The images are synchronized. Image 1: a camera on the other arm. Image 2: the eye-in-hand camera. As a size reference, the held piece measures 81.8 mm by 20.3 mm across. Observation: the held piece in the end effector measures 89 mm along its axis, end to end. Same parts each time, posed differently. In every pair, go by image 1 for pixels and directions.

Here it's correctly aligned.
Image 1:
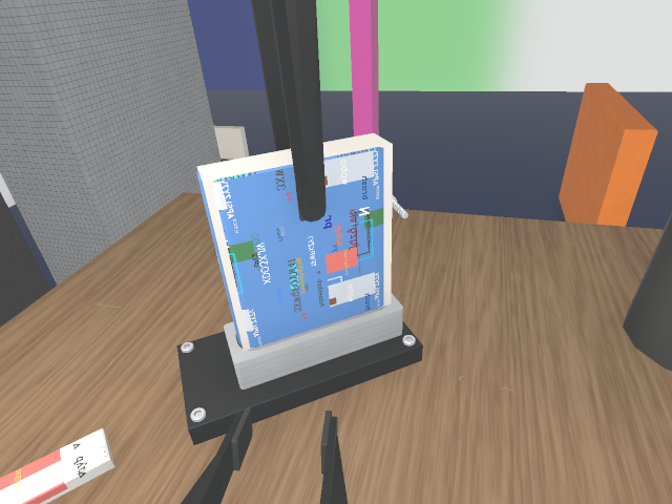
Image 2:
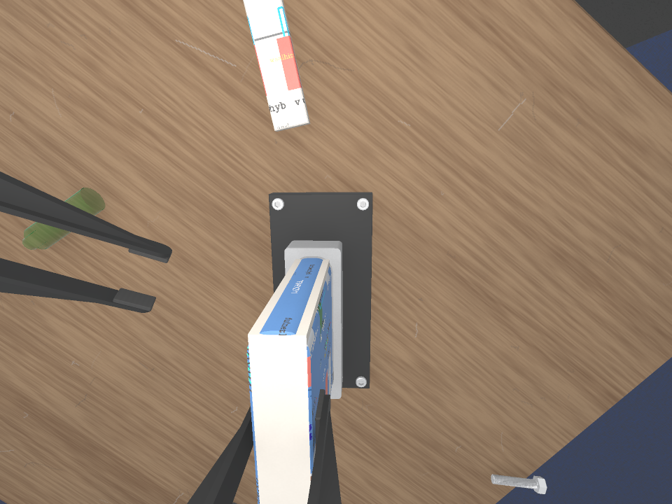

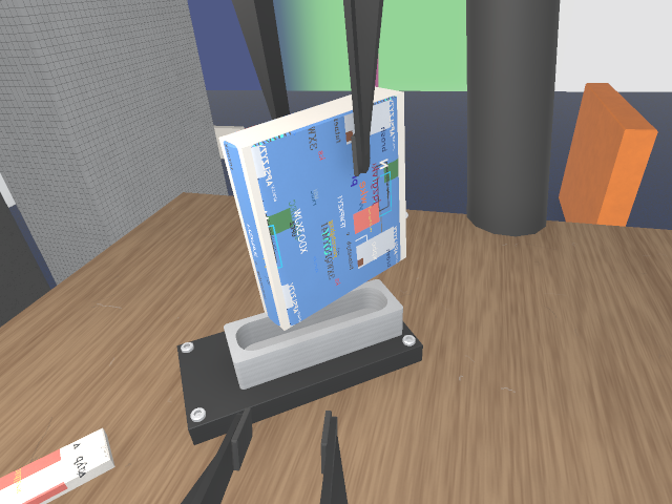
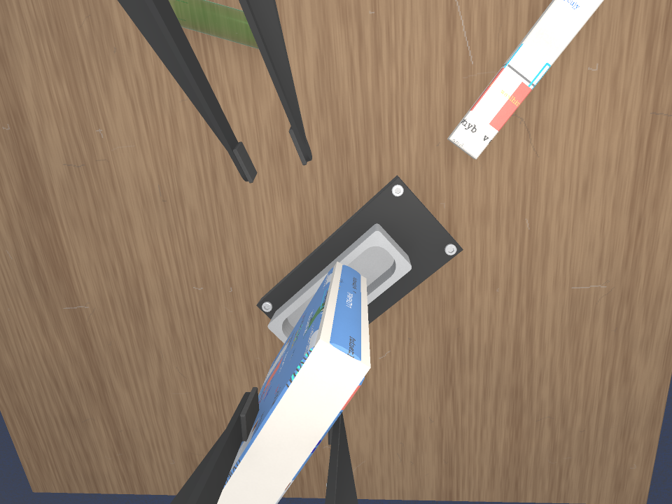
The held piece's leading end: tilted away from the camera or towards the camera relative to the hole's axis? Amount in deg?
away, 2°
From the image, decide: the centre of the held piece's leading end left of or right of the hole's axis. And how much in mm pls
right, 14 mm
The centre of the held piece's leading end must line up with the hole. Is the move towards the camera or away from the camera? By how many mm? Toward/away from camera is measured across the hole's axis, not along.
towards, 5 mm
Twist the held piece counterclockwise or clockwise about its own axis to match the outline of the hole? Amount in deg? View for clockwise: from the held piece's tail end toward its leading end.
clockwise, 16°
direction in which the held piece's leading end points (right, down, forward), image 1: [0.10, 0.82, 0.56]
